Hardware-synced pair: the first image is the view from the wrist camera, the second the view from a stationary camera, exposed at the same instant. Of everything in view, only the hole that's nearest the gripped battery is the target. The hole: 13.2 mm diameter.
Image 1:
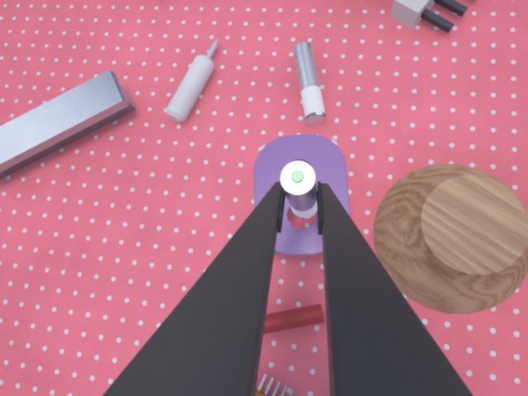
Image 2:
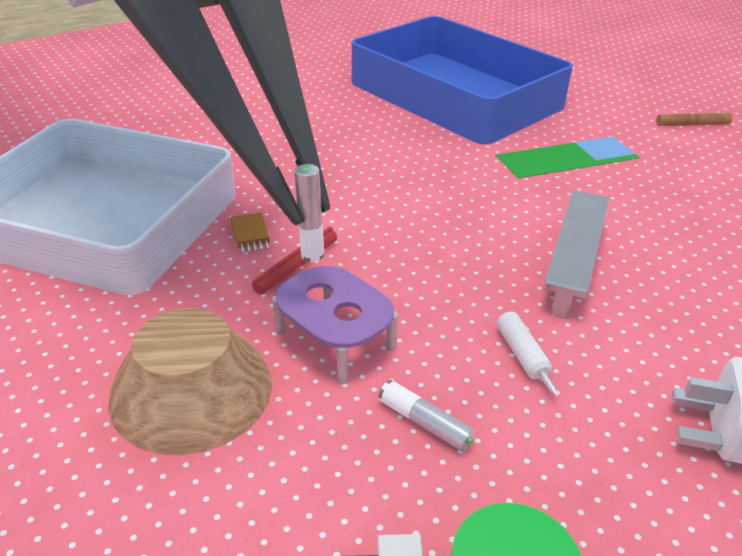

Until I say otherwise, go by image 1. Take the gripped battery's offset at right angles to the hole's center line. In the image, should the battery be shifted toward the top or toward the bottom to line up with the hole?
Toward the top

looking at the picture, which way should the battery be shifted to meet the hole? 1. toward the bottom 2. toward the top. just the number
2

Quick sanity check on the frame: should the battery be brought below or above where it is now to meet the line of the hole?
Above

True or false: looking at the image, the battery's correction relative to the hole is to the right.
False

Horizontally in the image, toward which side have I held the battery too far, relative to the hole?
The right.

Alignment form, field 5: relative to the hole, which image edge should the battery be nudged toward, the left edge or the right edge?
Left edge

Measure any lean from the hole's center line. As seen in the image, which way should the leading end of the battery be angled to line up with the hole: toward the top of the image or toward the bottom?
bottom
